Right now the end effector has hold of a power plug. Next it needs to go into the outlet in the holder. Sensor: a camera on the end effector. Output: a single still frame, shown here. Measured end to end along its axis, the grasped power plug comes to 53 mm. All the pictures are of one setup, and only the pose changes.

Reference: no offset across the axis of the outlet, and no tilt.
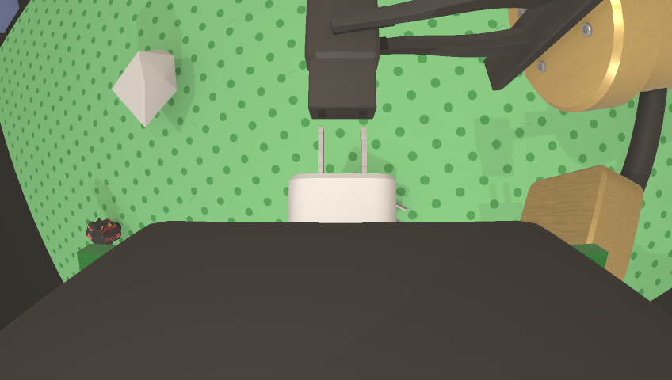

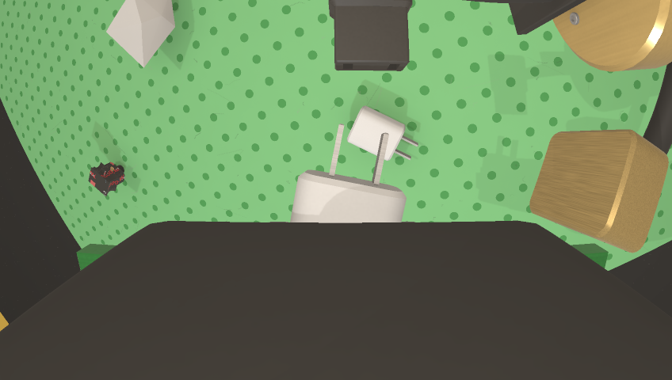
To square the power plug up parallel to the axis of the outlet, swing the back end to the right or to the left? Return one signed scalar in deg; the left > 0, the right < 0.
-12

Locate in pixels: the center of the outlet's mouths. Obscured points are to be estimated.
(370, 66)

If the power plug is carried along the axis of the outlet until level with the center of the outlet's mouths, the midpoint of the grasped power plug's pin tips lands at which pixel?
(362, 68)

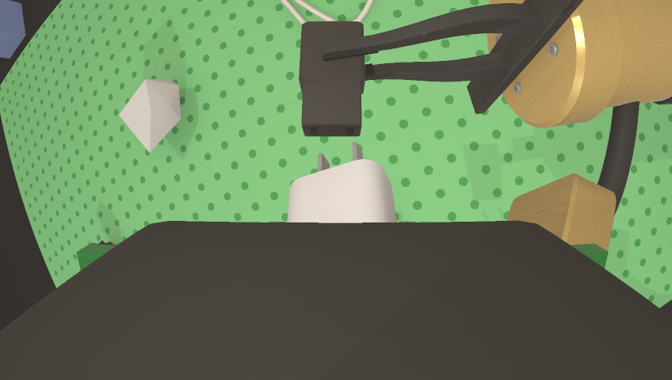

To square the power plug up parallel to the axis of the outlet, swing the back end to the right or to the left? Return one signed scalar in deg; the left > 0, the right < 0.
+1

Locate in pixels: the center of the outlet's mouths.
(331, 130)

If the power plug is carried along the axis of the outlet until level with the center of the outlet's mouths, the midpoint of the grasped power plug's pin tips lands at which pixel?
(340, 133)
